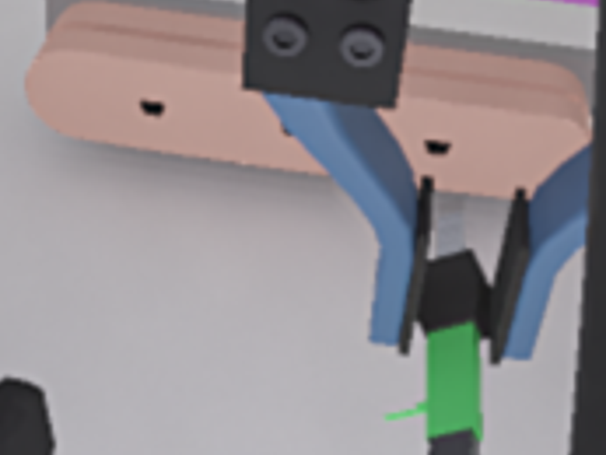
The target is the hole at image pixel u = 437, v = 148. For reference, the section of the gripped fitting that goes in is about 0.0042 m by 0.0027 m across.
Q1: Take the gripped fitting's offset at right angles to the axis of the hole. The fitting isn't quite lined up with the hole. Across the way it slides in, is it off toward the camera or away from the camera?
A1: toward
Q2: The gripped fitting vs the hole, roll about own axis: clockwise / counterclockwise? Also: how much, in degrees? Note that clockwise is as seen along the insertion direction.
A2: Can't tell exactly from this view: somewhere between 9° counterclockwise and 52° counterclockwise. A closer look or another angle would help.
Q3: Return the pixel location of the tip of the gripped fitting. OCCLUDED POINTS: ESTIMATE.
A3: x=452, y=220
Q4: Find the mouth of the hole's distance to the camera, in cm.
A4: 19.3 cm
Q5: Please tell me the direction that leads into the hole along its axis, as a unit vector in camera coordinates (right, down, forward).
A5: [0.03, -0.51, 0.86]
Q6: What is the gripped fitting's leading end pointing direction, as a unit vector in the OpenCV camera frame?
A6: [0.01, -0.51, 0.86]
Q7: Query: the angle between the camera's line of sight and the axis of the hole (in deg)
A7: 37°
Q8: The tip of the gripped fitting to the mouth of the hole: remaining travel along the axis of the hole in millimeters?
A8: 29.6 mm
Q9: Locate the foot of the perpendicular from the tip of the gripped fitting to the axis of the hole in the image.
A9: x=432, y=263
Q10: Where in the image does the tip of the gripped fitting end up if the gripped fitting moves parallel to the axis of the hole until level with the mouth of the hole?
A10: x=454, y=107
